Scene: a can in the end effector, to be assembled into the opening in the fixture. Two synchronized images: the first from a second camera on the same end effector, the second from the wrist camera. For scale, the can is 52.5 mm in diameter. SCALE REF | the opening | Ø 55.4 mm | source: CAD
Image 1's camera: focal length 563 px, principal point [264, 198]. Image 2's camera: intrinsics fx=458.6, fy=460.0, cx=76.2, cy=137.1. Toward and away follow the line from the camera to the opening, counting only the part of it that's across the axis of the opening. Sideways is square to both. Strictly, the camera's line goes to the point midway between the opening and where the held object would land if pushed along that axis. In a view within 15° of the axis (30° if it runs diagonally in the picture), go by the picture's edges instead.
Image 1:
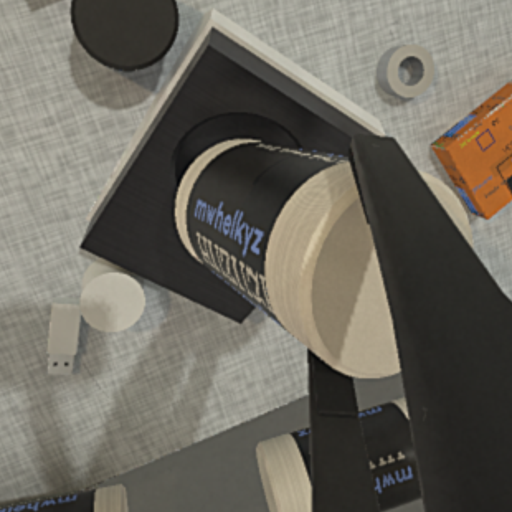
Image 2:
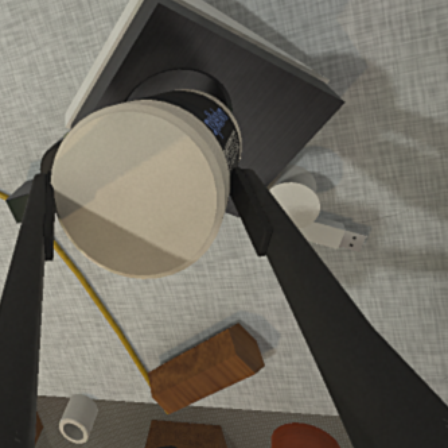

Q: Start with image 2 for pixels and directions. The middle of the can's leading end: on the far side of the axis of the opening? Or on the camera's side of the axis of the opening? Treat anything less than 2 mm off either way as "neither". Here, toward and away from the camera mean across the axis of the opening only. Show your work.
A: Image 2: leading end at [184, 143], opening at [175, 120]
Image 1: leading end at [238, 205], opening at [239, 176]
Let g be the gap along the axis, d the offset away from image 2's camera, and s the offset to the right in image 2
s ≈ 0.1 mm
In image 2 it looks 12.2 mm out along the axis: 0.55 g + 0.84 d = 12.2
In image 1 it looks 0.1 mm across the axis (right is positive): -0.94 d + 0.35 s = 0.1
Solving: g = 22.3 mm, d = -0.1 mm
Answer: neither

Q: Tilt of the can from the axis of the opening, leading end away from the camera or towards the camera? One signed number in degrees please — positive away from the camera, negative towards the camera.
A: 31

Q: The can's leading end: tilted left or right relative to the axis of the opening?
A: right
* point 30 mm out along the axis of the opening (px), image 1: [237, 216]
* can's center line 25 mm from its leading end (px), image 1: [266, 218]
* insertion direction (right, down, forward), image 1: [-0.01, -0.54, 0.84]
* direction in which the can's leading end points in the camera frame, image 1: [-0.44, -0.17, 0.88]
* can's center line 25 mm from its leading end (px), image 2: [174, 152]
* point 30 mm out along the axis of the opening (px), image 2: [187, 152]
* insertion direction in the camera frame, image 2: [-0.01, -0.54, 0.84]
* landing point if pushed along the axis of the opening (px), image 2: [175, 119]
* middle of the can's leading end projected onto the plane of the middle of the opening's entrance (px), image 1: [239, 176]
